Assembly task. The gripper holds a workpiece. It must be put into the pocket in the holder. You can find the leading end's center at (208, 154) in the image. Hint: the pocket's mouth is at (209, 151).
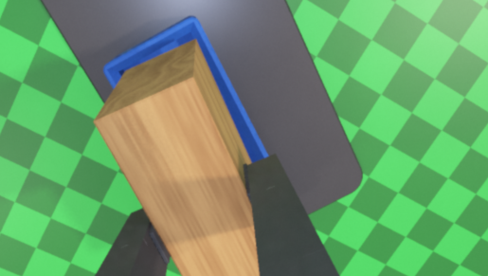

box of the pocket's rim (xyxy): [117, 32, 289, 253]
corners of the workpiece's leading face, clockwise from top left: (125, 70), (195, 38), (280, 226), (219, 250)
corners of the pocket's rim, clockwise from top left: (117, 72), (190, 32), (289, 221), (224, 253)
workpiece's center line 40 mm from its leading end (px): (211, 230)
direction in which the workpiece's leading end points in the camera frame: [-0.03, -0.40, 0.91]
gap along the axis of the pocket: 4.1 mm
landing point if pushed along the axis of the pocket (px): (208, 150)
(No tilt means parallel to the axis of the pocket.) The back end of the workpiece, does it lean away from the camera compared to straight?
Yes
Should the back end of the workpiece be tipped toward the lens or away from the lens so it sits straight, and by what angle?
Toward the lens, 5°
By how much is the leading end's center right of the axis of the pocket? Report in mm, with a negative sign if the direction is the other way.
-0.1
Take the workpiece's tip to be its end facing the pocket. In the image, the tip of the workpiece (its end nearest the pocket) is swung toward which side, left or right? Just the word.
right
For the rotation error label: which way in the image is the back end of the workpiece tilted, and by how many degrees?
Left, 3°
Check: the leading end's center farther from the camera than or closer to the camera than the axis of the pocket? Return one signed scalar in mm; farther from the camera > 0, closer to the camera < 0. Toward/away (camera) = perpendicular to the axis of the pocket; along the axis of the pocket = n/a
-0.5
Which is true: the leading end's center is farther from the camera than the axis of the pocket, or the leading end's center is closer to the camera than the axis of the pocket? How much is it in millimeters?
closer, 0.5 mm
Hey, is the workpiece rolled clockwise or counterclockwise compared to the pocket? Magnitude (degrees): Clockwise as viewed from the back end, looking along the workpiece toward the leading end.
clockwise, 4°
